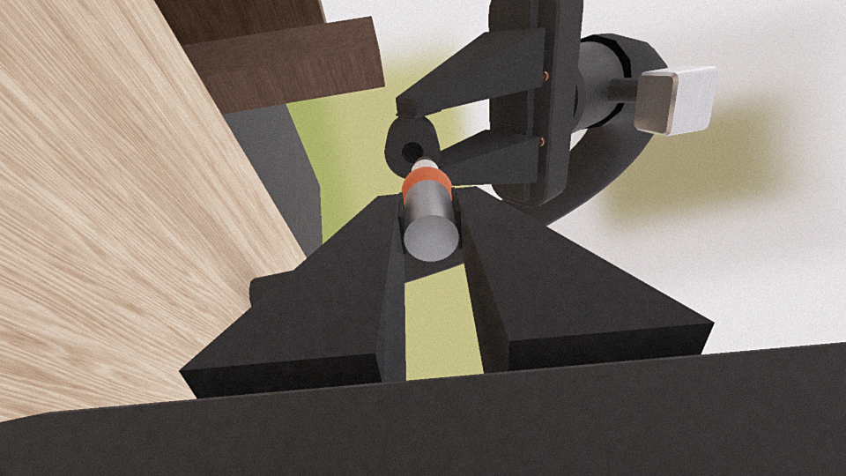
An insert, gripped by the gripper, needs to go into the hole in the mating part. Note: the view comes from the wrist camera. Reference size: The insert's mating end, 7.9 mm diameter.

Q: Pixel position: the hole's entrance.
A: (412,153)
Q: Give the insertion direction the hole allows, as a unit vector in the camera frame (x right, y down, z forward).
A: [-0.03, -0.49, 0.87]
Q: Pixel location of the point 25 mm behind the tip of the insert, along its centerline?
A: (426,191)
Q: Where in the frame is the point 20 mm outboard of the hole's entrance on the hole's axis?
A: (412,168)
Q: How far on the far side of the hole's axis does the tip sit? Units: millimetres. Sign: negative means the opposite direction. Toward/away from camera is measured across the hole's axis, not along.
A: 3
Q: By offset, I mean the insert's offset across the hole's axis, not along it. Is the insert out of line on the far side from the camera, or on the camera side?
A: On the far side from the camera, 3 mm.
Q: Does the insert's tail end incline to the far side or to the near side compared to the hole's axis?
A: Far side
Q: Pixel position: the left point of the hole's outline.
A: (401,153)
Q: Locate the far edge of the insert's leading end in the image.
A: (424,174)
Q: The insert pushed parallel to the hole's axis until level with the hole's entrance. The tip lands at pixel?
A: (423,159)
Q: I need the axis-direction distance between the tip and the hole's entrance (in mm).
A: 8
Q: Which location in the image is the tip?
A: (424,165)
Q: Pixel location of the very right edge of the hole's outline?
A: (423,152)
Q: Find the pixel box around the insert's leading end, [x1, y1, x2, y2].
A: [414, 156, 434, 174]
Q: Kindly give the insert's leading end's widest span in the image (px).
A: 19
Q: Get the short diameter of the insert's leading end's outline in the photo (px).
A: 18
